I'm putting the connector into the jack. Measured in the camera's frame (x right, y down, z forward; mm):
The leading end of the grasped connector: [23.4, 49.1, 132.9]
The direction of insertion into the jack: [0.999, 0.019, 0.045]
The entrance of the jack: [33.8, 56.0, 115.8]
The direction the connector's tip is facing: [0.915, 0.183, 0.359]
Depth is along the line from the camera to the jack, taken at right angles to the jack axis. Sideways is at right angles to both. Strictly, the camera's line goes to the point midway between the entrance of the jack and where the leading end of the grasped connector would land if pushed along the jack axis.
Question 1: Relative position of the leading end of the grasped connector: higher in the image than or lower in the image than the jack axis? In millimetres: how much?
Higher, 13 mm
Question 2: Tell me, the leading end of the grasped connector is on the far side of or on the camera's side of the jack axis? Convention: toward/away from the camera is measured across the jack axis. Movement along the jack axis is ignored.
Far side
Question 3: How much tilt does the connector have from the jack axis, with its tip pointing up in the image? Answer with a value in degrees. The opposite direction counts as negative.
-2
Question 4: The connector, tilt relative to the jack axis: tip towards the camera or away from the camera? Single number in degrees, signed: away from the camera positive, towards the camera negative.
21
